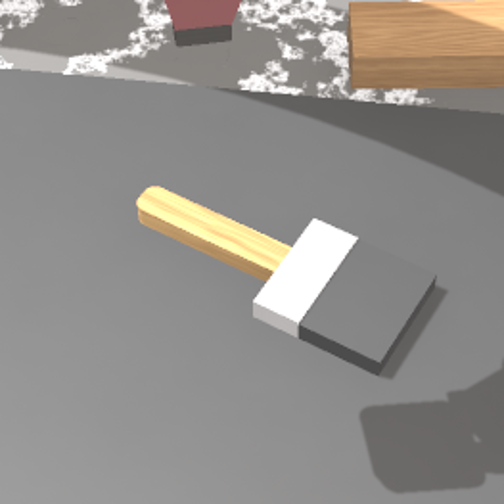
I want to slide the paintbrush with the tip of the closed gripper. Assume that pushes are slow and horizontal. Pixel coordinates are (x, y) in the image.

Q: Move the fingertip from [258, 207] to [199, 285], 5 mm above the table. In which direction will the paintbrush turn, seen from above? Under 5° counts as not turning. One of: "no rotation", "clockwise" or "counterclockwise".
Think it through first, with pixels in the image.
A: In the image, it goes mostly down.
The center of mass is at [301, 274].
The push's line passes left of the center of mass.
Pushing down, left of the center of mass, turns it counterclockwise.
Answer: counterclockwise
